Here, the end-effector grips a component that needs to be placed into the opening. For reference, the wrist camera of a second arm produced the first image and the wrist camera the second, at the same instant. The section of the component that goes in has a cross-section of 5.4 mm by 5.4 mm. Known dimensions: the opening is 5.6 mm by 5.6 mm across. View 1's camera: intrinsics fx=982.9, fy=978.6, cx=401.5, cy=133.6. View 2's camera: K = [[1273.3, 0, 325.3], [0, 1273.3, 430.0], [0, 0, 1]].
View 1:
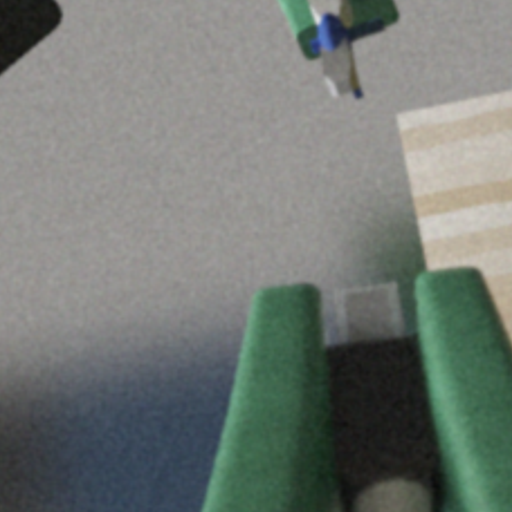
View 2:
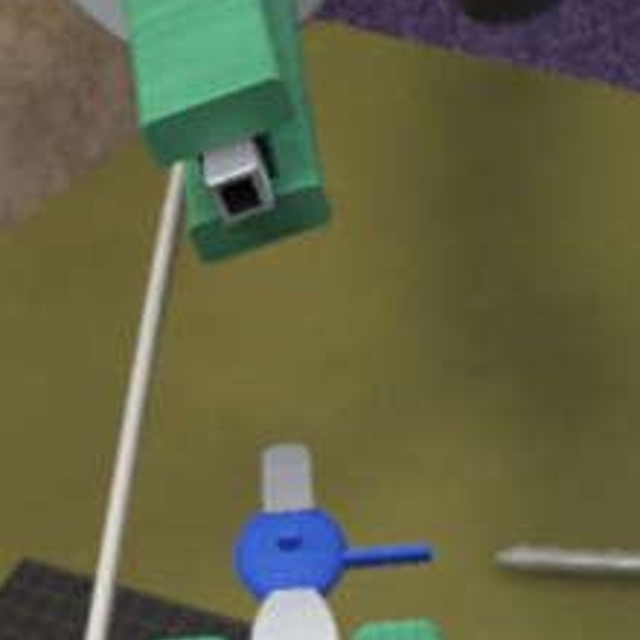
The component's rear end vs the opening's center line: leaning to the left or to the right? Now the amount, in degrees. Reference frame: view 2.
Left, 4°

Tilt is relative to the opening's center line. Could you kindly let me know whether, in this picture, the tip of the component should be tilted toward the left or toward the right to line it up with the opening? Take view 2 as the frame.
The tip should be tilted toward the left.

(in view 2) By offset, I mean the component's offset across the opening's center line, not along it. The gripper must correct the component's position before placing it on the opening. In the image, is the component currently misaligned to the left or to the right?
To the right

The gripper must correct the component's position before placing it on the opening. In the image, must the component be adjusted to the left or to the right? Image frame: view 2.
To the left

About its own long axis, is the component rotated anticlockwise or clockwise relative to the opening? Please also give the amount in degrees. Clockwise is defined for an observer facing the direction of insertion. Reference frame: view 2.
Clockwise, 14°

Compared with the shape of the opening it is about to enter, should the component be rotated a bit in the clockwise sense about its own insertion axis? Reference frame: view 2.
No

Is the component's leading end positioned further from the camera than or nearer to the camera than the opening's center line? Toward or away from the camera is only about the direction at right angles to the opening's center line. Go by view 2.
Further
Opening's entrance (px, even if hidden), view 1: [367, 307]
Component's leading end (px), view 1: [343, 88]
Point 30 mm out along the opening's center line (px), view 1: [350, 179]
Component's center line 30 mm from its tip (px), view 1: [330, 11]
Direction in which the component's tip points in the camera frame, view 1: [0.14, 0.58, -0.80]
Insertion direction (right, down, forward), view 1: [0.12, 0.53, -0.84]
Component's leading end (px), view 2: [286, 454]
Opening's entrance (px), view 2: [240, 196]
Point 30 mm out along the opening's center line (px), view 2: [255, 304]
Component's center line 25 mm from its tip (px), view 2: [294, 610]
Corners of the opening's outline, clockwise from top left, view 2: [216, 187], [250, 175], [263, 205], [229, 217]
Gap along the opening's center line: 61.4 mm
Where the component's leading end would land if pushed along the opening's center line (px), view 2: [247, 199]
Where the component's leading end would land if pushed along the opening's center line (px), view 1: [374, 311]
